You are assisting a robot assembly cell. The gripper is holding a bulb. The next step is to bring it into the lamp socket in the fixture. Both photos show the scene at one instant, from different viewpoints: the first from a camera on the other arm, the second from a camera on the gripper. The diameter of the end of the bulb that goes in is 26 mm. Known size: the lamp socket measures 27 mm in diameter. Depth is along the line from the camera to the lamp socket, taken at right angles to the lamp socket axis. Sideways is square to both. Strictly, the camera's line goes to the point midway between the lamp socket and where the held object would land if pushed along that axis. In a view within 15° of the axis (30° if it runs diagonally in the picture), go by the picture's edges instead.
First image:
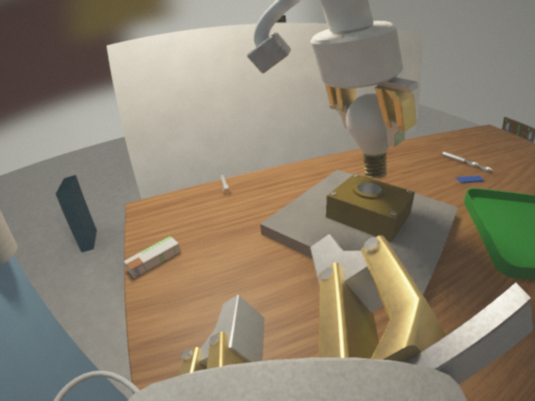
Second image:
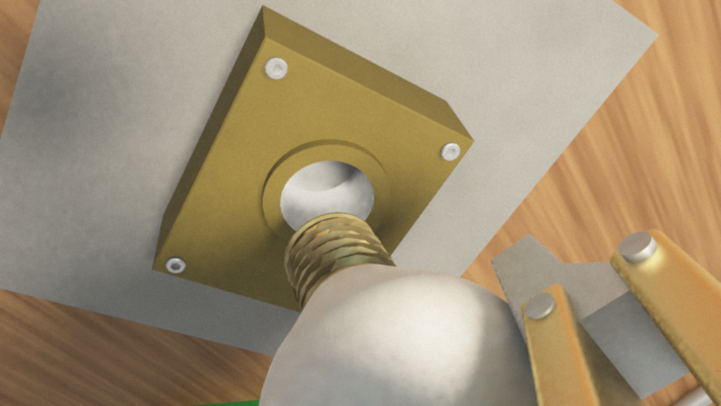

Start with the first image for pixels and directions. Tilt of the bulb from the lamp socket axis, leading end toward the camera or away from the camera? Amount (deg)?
7° toward
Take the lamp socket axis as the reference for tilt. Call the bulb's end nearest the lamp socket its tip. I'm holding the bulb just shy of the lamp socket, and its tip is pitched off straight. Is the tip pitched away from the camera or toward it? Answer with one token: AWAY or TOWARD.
TOWARD
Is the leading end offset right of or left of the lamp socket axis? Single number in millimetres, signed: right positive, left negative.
4.9
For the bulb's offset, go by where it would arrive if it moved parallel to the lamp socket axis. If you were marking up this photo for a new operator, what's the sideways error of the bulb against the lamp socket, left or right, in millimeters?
Right, 4.9 mm
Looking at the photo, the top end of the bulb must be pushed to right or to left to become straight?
right
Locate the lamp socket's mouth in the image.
(369, 188)
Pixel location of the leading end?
(375, 175)
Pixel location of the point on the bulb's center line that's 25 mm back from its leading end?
(374, 152)
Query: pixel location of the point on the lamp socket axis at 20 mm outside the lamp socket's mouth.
(371, 171)
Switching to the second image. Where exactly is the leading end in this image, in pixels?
(330, 252)
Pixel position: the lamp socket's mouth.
(327, 201)
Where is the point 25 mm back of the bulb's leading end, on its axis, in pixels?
(358, 309)
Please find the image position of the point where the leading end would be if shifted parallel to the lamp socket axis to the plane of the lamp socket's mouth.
(323, 215)
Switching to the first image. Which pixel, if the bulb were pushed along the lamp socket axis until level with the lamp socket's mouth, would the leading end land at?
(373, 189)
